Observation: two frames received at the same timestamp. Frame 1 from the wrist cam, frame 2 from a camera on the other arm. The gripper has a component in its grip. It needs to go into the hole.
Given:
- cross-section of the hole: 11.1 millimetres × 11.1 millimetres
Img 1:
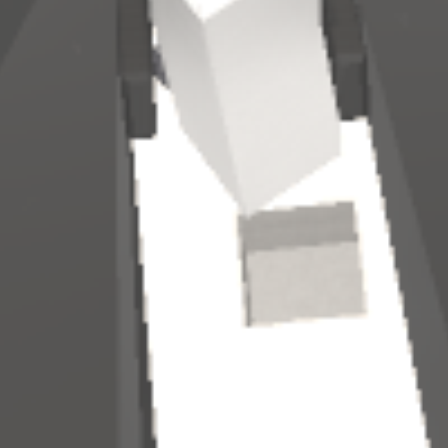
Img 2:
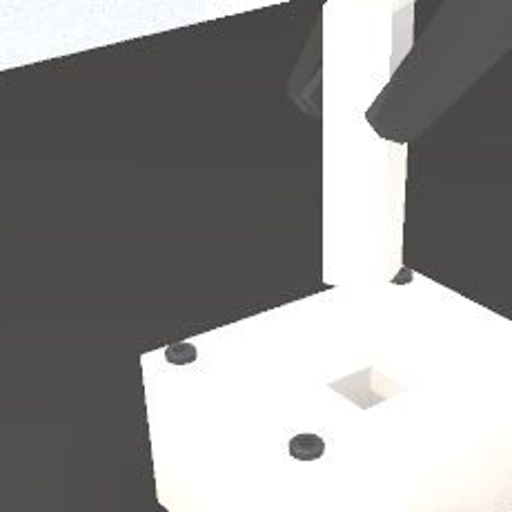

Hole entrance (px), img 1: (300, 261)
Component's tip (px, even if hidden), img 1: (262, 143)
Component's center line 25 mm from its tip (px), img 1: (240, 30)
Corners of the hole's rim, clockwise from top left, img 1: (236, 211), (353, 199), (366, 312), (246, 324)
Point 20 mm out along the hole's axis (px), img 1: (287, 189)
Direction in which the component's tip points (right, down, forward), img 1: [0.13, 0.42, 0.90]
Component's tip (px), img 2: (362, 278)
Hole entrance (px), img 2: (367, 385)
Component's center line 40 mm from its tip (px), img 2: (369, 26)
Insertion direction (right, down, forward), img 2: [-0.04, 0.82, 0.58]
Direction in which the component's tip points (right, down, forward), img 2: [-0.04, 0.82, 0.58]
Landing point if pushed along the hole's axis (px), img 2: (359, 394)
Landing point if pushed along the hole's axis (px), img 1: (279, 229)
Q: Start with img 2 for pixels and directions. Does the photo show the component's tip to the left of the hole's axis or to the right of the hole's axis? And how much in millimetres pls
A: Left, 1.4 mm
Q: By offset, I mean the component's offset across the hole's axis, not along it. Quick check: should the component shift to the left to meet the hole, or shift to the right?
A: It should shift to the right.
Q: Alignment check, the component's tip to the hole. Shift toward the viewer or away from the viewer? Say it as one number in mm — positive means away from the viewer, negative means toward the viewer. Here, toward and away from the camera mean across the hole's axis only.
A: 3.4
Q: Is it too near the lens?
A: Yes
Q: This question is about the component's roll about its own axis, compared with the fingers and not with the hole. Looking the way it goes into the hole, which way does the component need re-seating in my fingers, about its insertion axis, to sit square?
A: Clockwise
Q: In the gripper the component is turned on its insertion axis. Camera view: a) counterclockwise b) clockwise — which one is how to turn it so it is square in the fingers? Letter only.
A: b
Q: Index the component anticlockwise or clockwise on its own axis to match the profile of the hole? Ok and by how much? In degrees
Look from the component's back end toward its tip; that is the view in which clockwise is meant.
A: Clockwise, 29°
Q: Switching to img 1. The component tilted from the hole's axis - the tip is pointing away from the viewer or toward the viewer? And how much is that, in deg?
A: 0°
